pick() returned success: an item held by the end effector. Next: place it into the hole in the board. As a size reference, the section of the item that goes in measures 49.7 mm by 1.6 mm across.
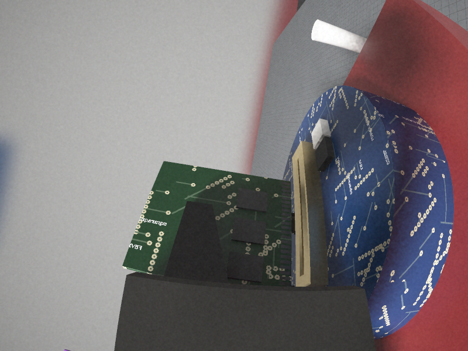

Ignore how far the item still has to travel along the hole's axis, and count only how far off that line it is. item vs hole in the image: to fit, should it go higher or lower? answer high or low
high
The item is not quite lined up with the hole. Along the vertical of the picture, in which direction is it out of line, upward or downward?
Downward
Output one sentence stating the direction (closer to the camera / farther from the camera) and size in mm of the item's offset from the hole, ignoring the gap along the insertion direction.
The item is 3.1 mm closer to the camera.
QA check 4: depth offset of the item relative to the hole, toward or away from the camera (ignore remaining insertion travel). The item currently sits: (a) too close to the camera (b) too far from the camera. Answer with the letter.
a
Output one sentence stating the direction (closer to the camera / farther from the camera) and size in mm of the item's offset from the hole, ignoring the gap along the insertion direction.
The item is 3.1 mm closer to the camera.
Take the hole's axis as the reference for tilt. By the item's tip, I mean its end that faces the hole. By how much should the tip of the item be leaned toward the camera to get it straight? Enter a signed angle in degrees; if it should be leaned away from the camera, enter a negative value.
-6°
